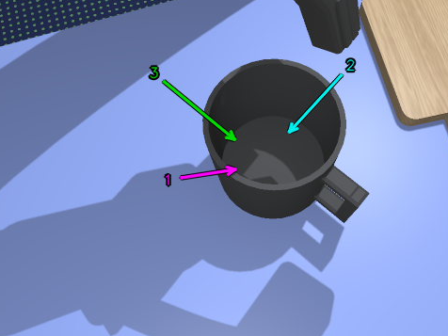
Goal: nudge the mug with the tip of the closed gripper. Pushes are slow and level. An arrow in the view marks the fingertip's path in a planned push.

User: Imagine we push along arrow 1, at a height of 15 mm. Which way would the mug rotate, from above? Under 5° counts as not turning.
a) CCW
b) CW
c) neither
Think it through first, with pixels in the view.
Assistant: The push goes from (181, 177) to (234, 169).
In the view, it goes mostly right.
The center of mass is at (279, 153). Projected to the push's height, it's at (279, 162).
The push's line passes through the center of mass.
Pushing right, through the center of mass, slides it with almost no turn.
Answer: c
